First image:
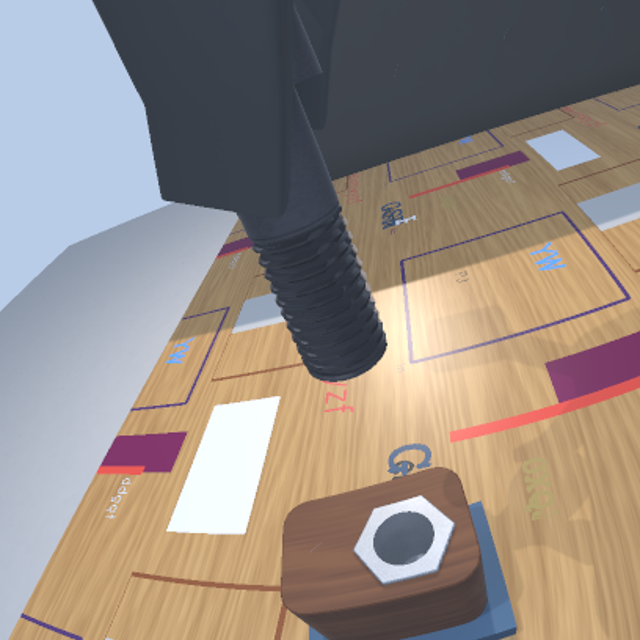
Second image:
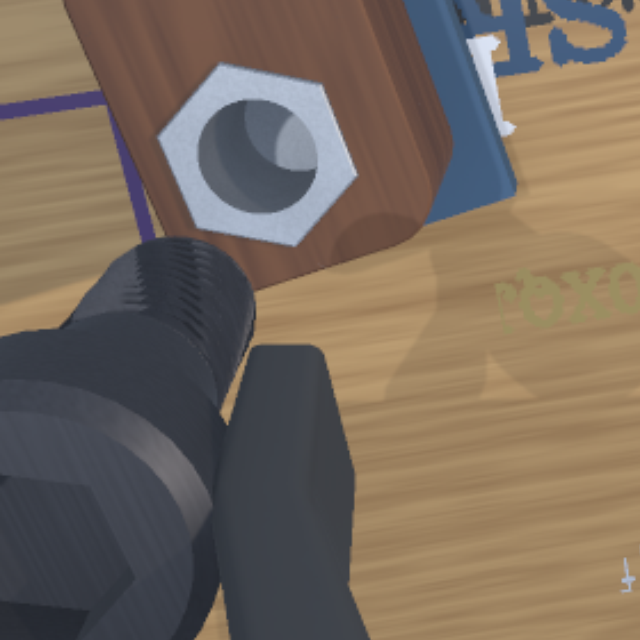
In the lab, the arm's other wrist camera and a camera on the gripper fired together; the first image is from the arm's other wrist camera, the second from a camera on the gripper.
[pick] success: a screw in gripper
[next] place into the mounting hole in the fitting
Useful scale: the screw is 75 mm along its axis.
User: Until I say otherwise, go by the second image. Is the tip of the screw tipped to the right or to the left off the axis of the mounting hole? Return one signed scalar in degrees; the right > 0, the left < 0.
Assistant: -4
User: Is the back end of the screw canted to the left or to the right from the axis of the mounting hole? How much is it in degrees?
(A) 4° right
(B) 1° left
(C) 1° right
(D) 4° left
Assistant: A
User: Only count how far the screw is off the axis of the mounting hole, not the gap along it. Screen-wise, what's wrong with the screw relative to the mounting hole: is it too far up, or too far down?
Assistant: It's too far down on the screen.
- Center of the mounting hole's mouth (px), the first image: (403, 537)
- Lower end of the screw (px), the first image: (347, 354)
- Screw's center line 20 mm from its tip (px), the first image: (318, 280)
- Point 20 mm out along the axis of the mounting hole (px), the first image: (391, 512)
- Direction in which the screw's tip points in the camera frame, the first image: [0.38, 0.87, 0.30]
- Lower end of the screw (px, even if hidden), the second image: (179, 306)
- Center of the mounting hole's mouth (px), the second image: (257, 157)
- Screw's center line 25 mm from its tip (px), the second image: (141, 368)
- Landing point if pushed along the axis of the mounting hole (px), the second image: (294, 177)
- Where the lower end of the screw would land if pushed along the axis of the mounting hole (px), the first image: (417, 522)
